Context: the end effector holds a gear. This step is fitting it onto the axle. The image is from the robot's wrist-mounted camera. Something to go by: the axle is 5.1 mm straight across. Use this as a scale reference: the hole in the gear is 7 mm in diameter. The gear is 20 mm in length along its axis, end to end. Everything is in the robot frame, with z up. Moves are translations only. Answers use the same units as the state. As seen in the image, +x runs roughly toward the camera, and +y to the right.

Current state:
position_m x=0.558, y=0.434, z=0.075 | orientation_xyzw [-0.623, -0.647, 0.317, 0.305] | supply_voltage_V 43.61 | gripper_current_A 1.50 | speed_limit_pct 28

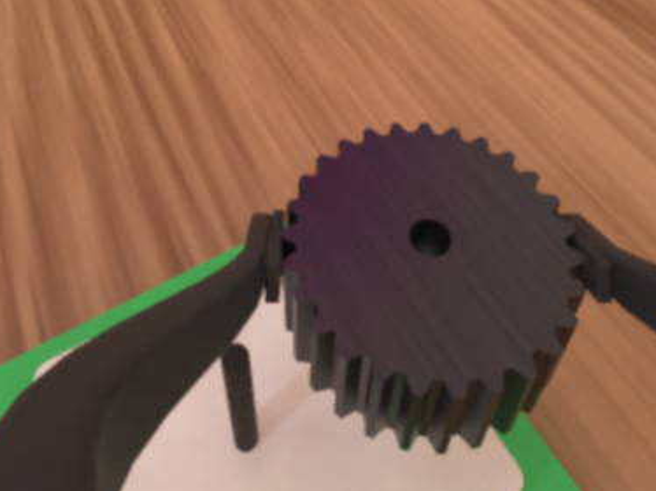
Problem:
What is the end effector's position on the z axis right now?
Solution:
0.075 m
